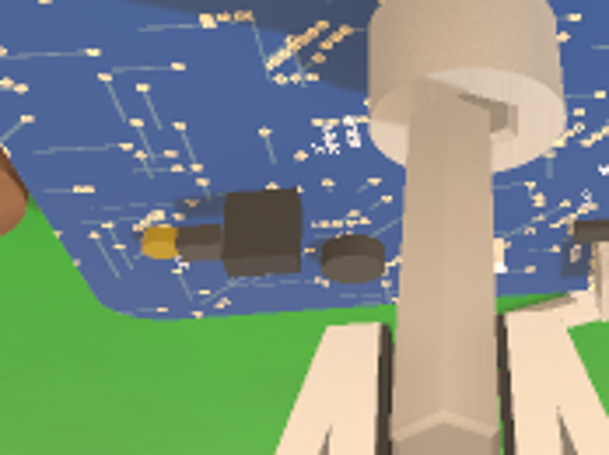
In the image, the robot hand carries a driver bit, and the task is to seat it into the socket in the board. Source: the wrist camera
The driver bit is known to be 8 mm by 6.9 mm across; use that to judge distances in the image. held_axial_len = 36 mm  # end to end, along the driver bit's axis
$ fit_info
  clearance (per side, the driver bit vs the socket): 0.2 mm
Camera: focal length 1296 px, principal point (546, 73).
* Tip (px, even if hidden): (450, 128)
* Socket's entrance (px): (468, 125)
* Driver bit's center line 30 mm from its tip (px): (447, 383)
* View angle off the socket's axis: 57°
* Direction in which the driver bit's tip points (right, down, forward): [-0.05, -0.55, 0.84]
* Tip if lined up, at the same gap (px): (469, 150)
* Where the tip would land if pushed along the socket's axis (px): (449, 102)
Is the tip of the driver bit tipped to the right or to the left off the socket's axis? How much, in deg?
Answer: Right, 2°
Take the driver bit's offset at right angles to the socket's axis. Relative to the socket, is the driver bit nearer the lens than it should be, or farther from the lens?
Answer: Nearer
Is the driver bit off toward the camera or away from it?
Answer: toward
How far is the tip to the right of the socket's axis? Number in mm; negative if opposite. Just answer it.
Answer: -1.6
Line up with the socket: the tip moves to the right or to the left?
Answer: Right
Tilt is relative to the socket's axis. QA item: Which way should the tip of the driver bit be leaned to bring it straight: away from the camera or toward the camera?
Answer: The tip should be leaned 22° toward the camera.
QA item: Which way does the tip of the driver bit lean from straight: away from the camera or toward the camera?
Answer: The tip leans 22° away from the camera.
